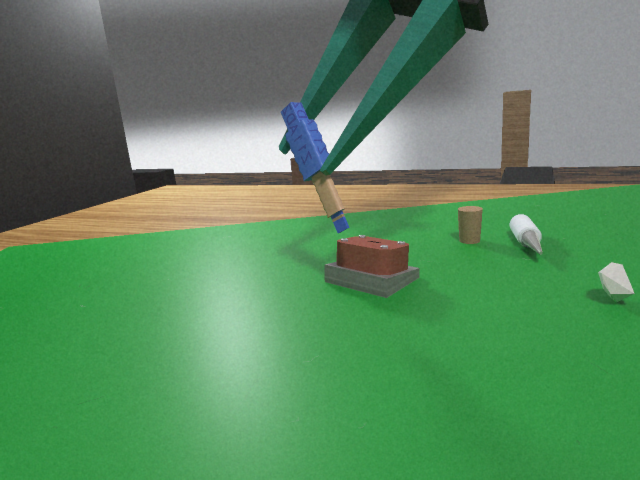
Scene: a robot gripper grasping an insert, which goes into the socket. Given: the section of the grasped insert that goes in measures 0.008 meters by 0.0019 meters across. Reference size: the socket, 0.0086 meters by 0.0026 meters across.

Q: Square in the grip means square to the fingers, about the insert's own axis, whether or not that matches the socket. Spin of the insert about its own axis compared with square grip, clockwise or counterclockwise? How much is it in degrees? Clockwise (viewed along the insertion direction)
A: Unclear from this view: somewhere between 26° clockwise and 7° counterclockwise. I'd look again from closer, or from another side.

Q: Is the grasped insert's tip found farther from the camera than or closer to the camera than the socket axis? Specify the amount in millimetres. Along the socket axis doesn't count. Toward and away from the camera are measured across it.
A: Unclear from this view: somewhere between 29.0 mm closer and 15.0 mm closer. A closer look or another angle would help.

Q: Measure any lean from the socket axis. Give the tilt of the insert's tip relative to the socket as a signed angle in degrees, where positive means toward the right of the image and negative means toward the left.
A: +25°

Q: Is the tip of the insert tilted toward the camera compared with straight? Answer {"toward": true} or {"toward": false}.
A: {"toward": true}

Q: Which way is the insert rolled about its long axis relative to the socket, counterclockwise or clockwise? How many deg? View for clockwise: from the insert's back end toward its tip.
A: Can't tell exactly from this view: probably between 18° clockwise and 15° counterclockwise. I'd look again from closer, or from another side.
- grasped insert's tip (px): (343, 230)
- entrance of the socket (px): (374, 241)
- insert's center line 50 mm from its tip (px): (309, 150)
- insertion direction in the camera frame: [-0.02, 0.98, 0.18]
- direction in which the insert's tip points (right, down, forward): [0.38, 0.92, -0.12]
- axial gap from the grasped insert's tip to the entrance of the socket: 10.6 mm
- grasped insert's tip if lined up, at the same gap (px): (374, 224)
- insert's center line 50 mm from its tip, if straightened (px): (346, 138)
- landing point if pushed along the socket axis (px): (343, 249)
